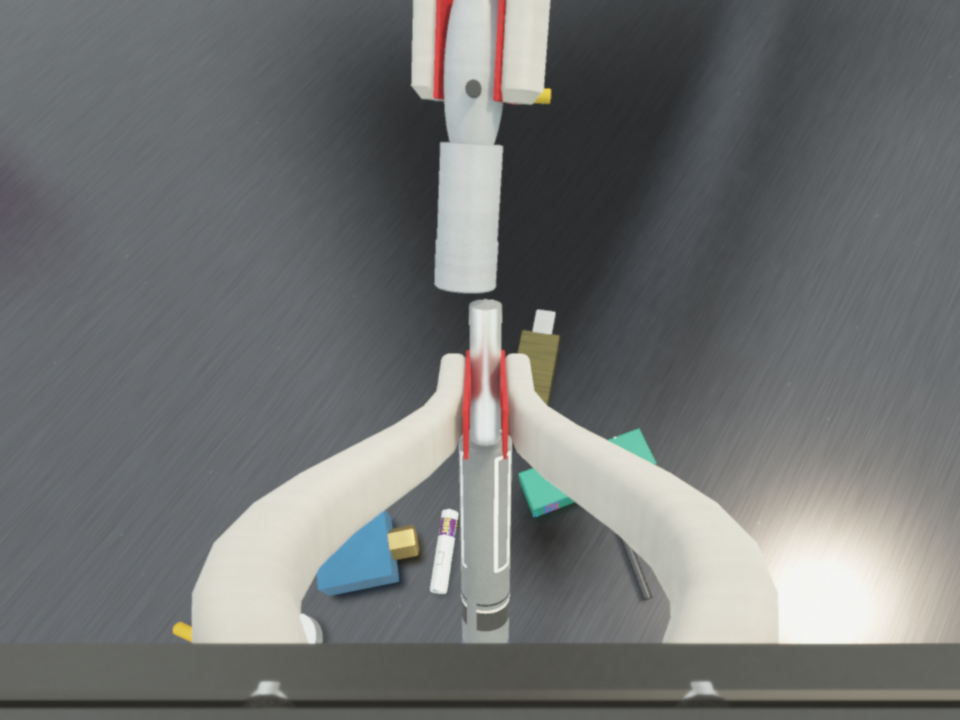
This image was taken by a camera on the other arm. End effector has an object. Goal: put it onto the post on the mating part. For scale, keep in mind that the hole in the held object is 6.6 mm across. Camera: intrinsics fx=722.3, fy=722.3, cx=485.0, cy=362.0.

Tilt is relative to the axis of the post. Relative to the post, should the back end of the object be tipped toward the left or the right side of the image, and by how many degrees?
Toward the left side, 3 degrees

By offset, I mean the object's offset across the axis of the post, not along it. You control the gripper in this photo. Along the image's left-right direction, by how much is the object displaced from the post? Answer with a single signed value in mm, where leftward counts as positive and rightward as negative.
+3.9 mm

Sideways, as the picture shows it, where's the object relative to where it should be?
Too far left

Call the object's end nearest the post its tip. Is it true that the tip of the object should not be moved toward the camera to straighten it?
Yes

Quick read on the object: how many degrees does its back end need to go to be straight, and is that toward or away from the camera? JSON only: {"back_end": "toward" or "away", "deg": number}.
{"back_end": "toward", "deg": 6}

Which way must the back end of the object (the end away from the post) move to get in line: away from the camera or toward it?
Toward it
